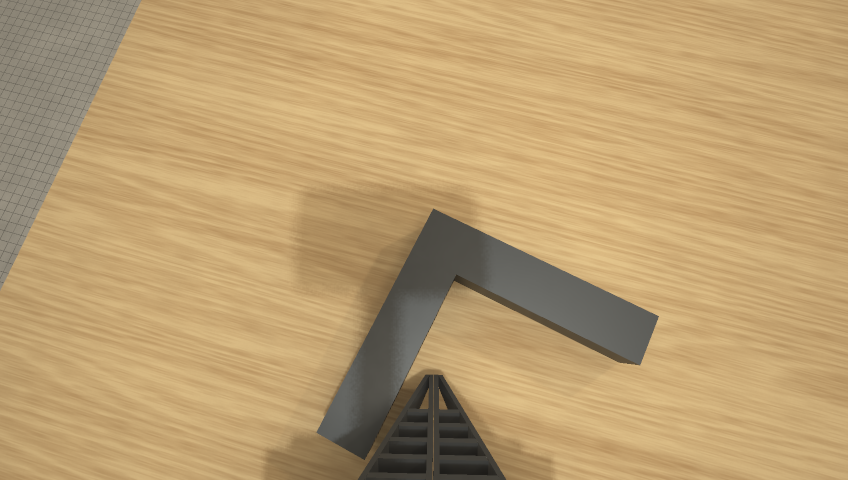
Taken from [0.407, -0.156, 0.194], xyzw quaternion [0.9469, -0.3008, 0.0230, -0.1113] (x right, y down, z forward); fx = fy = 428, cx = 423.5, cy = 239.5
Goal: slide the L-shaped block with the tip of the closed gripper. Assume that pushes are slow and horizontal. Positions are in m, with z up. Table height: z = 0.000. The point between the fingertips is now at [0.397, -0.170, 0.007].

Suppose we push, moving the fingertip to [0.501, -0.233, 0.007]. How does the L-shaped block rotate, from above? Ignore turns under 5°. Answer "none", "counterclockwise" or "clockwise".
none

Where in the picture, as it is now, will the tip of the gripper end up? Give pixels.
[726, 360]

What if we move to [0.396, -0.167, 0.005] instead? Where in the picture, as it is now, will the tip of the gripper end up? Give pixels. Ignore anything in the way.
[428, 376]

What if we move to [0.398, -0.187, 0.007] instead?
[459, 414]

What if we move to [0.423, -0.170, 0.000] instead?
[481, 343]

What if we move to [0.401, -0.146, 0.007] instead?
[408, 326]

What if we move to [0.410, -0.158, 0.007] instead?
[441, 337]
